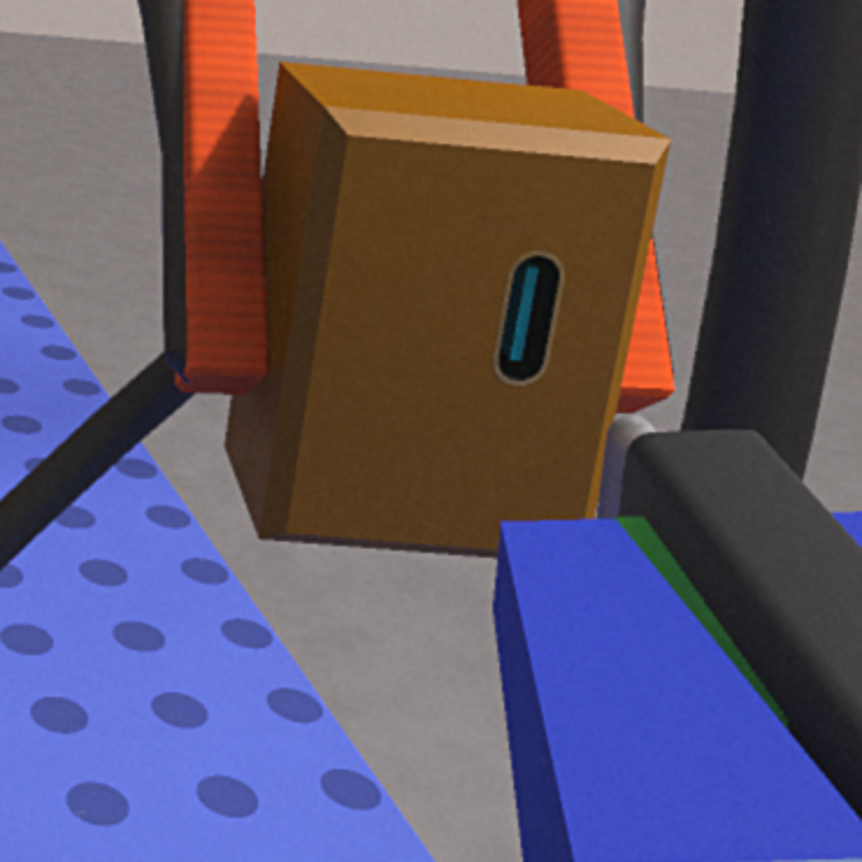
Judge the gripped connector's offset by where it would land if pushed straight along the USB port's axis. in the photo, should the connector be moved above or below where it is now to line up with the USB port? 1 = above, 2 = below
1
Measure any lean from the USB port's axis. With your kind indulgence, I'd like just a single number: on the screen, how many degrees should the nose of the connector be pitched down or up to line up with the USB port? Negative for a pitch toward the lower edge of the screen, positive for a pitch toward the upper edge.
-6.2°
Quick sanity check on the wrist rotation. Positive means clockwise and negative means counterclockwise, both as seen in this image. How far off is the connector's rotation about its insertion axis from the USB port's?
-7.2°
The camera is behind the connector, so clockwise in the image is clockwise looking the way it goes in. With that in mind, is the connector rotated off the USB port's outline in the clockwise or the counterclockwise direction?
It's rotated off in the counterclockwise direction.
